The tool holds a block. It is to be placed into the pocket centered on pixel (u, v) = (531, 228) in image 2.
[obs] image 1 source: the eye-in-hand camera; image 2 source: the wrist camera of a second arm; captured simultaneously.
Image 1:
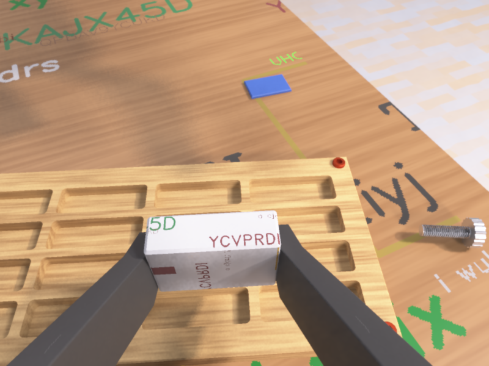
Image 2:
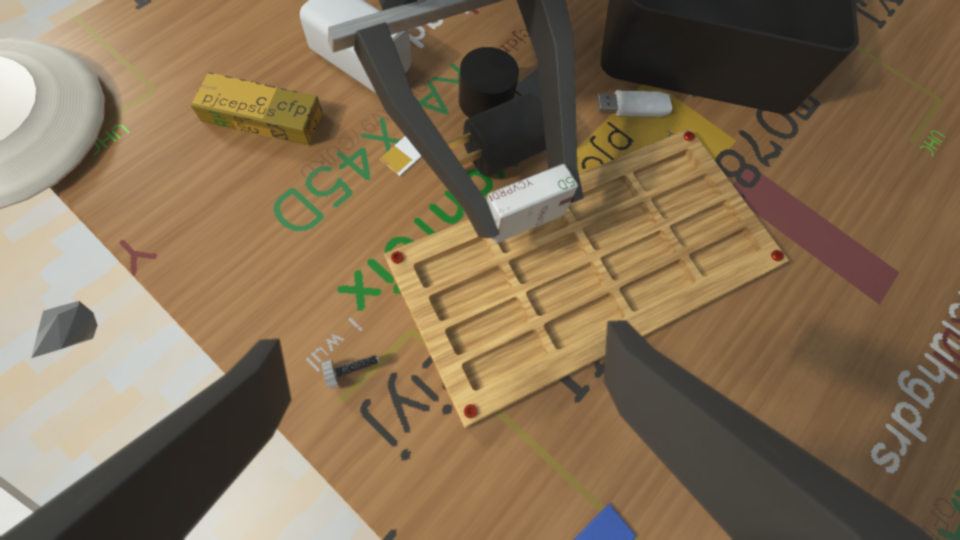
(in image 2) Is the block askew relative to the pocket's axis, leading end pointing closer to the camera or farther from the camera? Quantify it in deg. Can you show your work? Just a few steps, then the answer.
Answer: If it were straight, the block would be seen about 29° from end-on
It's seen about 30° from end-on
Its rear end leans 30 - 29 = 1° farther from the camera, so its leading end points closer to the camera
Answer: Closer, 1°
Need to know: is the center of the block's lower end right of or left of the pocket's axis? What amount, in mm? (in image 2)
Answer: Left, 5.1 mm
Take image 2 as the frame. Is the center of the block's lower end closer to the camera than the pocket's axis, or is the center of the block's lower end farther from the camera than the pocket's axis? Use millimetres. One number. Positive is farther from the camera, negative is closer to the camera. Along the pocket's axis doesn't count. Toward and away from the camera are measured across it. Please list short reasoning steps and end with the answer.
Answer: Image 2: leading end at (524, 218), pocket at (531, 228)
Image 1: leading end at (217, 271), pocket at (196, 307)
Let g be the gap along the axis, d the offset away from image 2's camera, and s the offset to the right in image 2
s ≈ -5.1 mm
In image 2 it looks 3.5 mm out along the axis: 0.47 g + 0.88 d + 0.02 s = 3.5
In image 1 it looks 10.2 mm out along the axis: 0.39 g - 0.47 d + 0.79 s = 10.2
Solving: g = 25.2 mm, d = -9.4 mm
Answer: -9.4
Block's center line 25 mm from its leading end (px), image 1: (213, 237)
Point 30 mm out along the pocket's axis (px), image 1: (188, 274)
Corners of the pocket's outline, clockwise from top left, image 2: (490, 231), (557, 203), (571, 225), (503, 254)
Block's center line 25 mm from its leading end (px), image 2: (532, 193)
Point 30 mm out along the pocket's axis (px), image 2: (540, 202)
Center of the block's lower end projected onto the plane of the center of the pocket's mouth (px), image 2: (518, 239)
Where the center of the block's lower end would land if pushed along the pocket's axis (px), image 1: (220, 299)
